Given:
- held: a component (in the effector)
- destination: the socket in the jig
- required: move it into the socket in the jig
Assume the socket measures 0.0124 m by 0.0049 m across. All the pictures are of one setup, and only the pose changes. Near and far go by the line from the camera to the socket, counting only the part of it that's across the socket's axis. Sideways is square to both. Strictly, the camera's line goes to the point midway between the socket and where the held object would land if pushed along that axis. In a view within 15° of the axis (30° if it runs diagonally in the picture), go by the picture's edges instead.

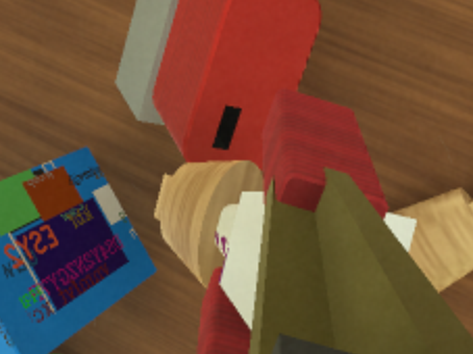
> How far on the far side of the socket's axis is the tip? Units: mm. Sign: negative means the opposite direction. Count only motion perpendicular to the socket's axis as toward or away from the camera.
4

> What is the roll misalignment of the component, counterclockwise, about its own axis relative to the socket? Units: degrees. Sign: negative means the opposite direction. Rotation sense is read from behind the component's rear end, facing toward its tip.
-5.0
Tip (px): (165, 196)
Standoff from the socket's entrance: 8 mm

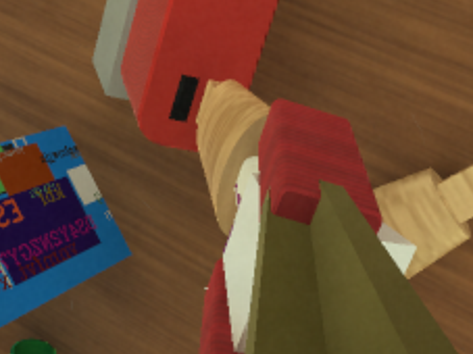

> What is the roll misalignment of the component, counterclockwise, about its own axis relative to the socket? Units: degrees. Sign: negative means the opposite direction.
0.0
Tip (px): (209, 101)
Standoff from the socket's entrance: 5 mm

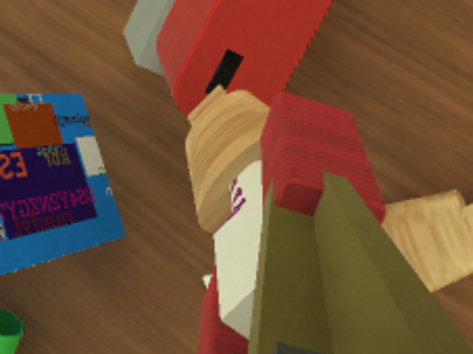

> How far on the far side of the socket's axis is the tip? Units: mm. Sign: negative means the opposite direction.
5

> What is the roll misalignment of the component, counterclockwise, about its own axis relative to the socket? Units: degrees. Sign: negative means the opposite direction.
-18.0
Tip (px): (208, 104)
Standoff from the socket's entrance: 0 mm

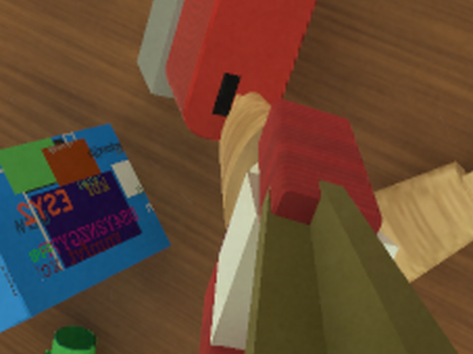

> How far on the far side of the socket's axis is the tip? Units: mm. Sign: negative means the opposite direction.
-2

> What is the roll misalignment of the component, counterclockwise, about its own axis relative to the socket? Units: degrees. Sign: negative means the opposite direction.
0.0
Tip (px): (236, 116)
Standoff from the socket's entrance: 18 mm

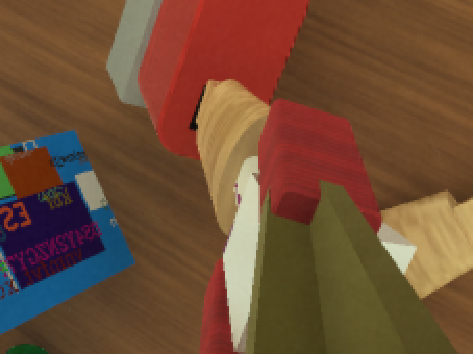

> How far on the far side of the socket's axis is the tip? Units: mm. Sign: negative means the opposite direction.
-2

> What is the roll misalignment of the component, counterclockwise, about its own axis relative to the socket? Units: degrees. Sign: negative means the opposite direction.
3.1
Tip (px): (209, 101)
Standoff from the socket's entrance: 1 mm

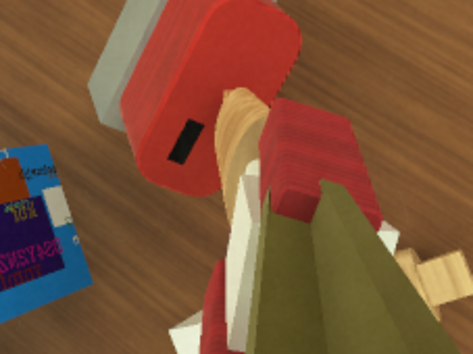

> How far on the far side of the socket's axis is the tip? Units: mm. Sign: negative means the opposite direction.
-2

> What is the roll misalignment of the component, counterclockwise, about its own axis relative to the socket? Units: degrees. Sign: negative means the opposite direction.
19.0
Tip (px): (228, 111)
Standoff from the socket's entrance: 1 mm
